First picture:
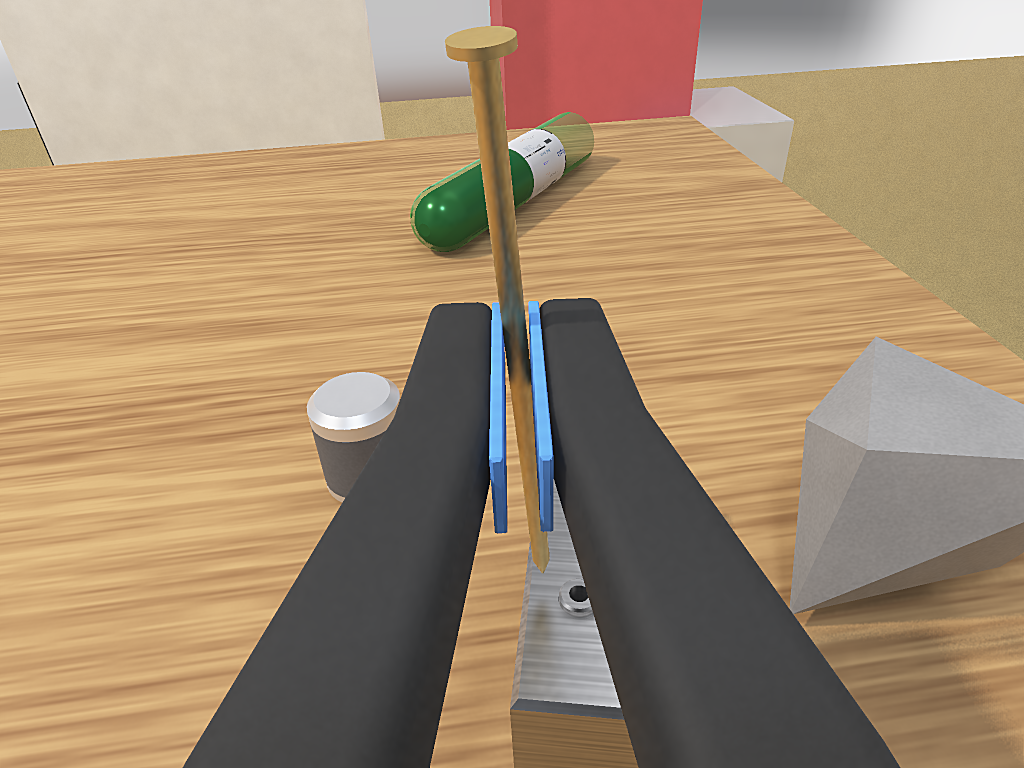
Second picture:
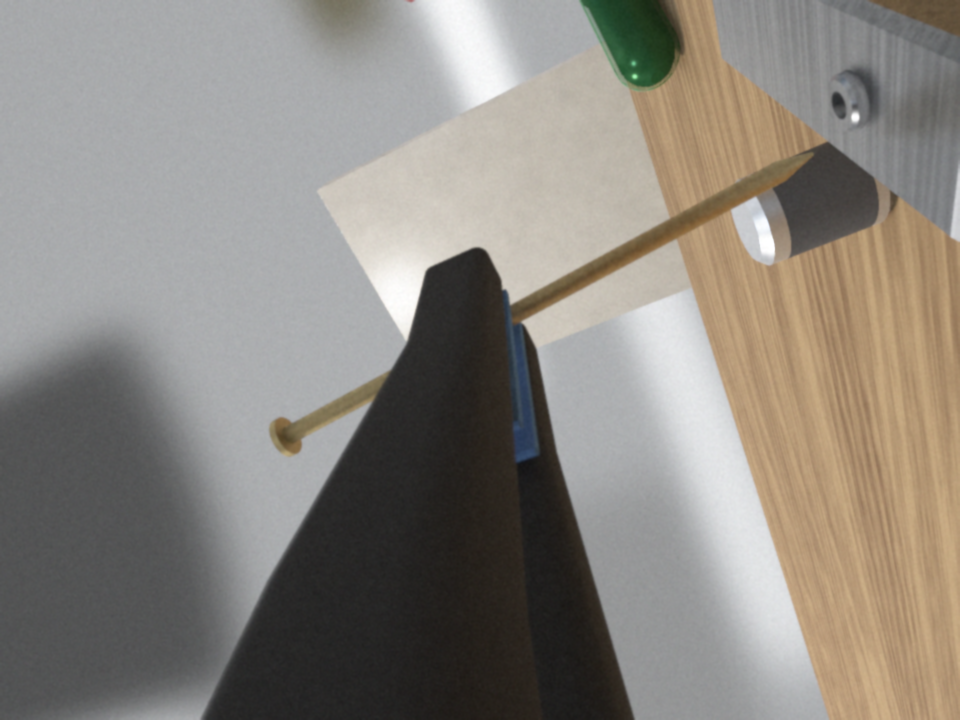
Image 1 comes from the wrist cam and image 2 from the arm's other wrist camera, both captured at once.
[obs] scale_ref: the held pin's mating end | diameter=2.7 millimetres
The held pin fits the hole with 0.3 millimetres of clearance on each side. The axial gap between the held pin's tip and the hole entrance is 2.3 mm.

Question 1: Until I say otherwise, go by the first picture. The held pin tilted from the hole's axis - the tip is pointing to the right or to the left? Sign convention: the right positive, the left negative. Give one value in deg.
+3
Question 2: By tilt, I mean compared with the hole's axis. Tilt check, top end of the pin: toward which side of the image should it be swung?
Right
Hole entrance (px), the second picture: (838, 105)
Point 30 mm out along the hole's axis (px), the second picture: (585, 216)
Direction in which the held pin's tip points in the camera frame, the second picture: [0.87, -0.46, -0.18]
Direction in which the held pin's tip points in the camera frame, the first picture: [0.09, 0.74, 0.67]
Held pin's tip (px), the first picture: (542, 572)
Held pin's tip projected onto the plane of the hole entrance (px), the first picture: (542, 581)
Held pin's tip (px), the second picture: (812, 153)
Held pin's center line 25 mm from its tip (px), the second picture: (625, 254)
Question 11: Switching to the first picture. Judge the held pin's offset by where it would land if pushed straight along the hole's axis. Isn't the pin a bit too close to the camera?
No
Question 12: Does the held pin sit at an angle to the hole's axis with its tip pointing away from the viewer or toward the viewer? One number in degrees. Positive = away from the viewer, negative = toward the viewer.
+7
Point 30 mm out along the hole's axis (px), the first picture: (583, 452)
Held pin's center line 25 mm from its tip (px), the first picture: (531, 471)
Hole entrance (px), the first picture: (579, 593)
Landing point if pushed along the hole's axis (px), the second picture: (832, 145)
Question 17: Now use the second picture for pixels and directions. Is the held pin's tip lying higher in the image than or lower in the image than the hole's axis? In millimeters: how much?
Lower, 4 mm
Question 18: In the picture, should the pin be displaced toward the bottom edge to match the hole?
No
